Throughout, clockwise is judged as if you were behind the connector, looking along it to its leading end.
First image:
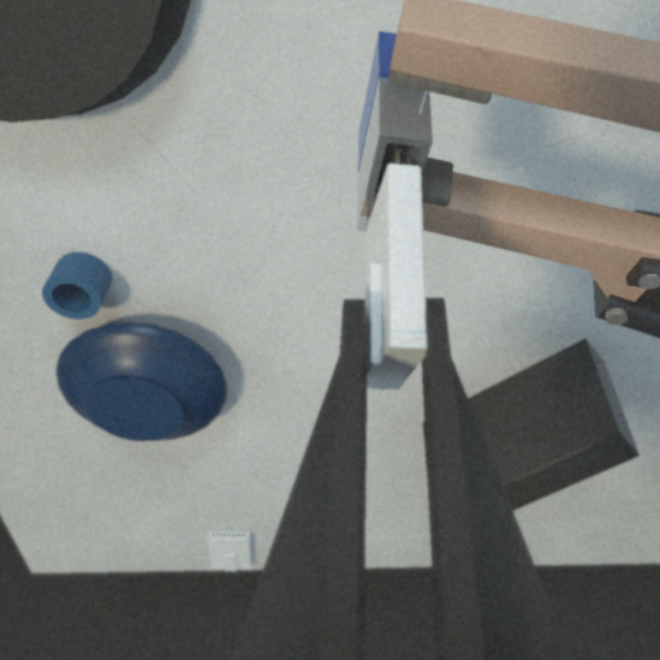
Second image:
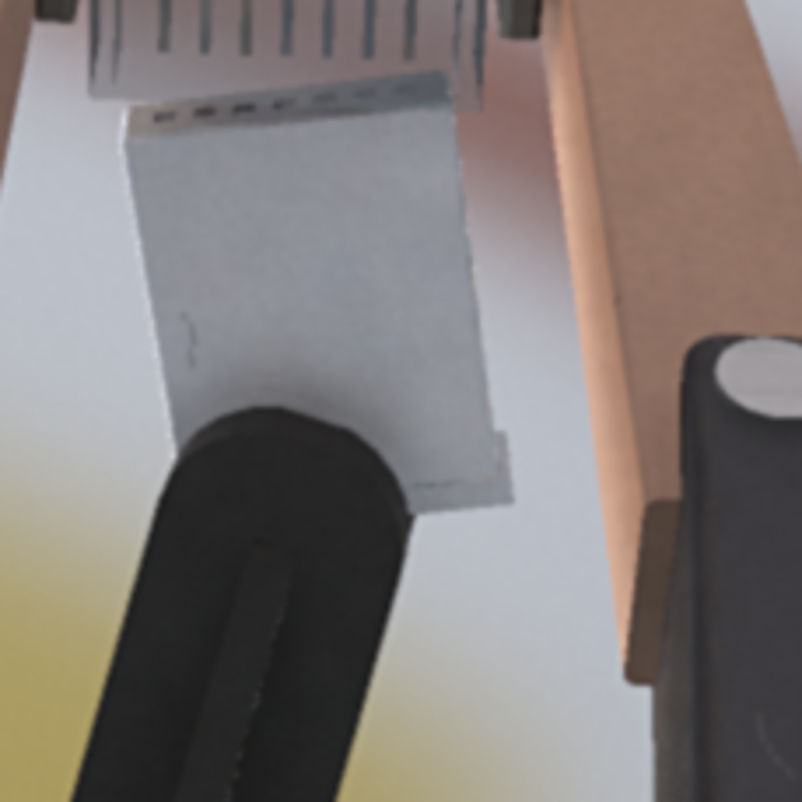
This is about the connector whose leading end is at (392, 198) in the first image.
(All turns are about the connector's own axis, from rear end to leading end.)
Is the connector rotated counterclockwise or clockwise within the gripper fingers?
clockwise

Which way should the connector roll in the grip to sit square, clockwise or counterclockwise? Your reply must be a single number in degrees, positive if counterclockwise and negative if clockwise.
11
